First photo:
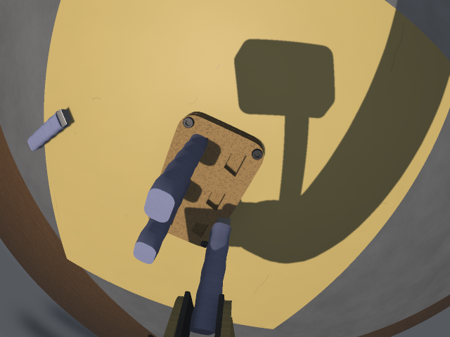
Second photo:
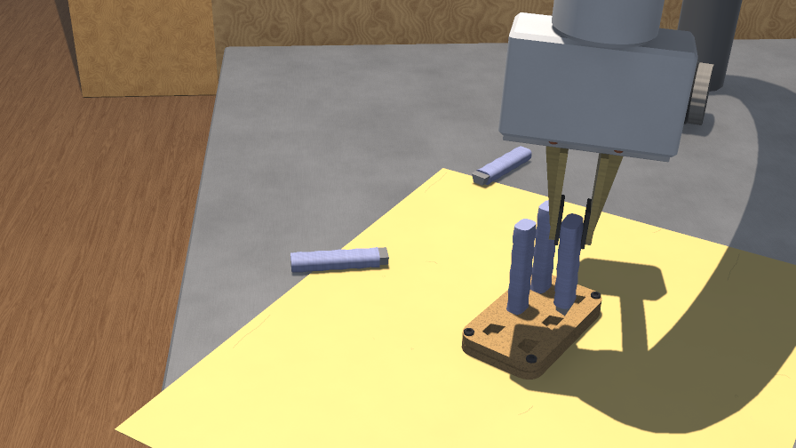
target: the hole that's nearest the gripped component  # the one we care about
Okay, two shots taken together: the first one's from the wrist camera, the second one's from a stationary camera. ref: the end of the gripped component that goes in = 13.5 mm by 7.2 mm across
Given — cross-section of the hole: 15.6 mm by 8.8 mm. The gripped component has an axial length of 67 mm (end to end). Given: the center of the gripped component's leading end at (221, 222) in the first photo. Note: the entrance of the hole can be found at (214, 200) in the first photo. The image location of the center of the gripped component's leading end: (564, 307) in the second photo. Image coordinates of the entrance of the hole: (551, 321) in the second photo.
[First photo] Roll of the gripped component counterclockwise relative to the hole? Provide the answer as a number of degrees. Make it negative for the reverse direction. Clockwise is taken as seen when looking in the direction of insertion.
4
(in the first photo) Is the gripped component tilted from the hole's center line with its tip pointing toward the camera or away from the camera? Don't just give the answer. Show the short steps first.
If it were straight, the gripped component would be seen about 41° from end-on
It's seen about 50° from end-on
Its back end leans 50 - 41 = 9° away from the camera, so its tip points toward the camera
Answer: Toward
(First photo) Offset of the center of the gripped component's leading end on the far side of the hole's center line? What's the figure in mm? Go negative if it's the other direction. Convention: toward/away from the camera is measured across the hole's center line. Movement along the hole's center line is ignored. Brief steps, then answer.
The first photo: tip at (221, 222), hole at (214, 200)
The second photo: tip at (564, 307), hole at (551, 321)
Let g be the gap along the axis, d the offset away from the first photo's camera, and s the offset to the right in the first photo
s ≈ 7.4 mm
In the first photo it looks 12.4 mm out along the axis: 0.58 g + 0.82 d - 0.04 s = 12.4
In the second photo it looks 8.9 mm out along the axis: 0.82 g - 0.56 d - 0.11 s = 8.9
Solving: g = 15.1 mm, d = 4.8 mm
Answer: 4.8
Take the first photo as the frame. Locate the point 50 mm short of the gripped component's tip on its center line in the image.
(207, 299)
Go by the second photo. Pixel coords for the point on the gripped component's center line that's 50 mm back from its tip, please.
(570, 244)
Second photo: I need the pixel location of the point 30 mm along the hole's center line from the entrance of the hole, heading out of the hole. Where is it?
(556, 280)
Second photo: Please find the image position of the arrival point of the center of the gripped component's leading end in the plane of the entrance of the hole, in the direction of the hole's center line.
(561, 328)
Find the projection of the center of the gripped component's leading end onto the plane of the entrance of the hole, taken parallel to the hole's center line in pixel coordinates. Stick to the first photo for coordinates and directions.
(224, 208)
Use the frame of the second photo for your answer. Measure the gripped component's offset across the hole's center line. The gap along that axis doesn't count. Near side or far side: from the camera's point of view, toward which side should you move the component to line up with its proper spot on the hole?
Far side
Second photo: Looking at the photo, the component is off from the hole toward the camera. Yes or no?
Yes
